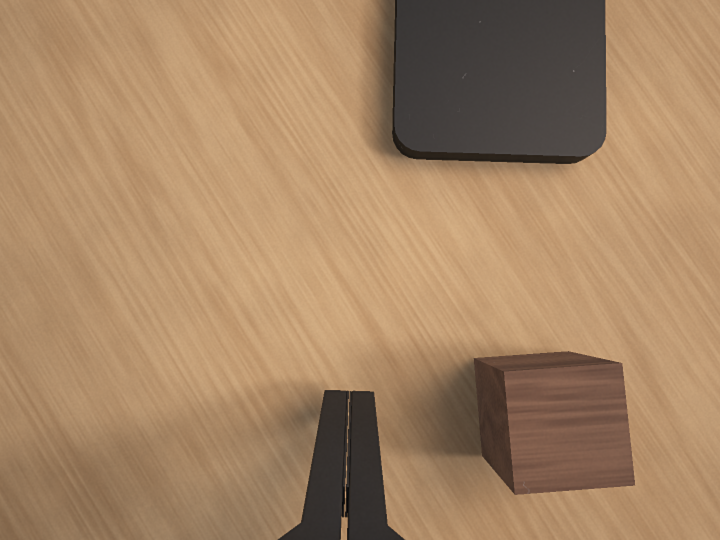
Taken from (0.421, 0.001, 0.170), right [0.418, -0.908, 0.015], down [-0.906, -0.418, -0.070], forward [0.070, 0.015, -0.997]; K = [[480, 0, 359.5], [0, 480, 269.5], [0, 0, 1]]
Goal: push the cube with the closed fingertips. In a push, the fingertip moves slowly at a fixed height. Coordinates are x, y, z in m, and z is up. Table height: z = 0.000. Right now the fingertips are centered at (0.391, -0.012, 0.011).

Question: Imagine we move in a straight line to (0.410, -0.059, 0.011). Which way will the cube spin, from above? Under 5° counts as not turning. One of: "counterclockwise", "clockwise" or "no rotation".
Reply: no rotation
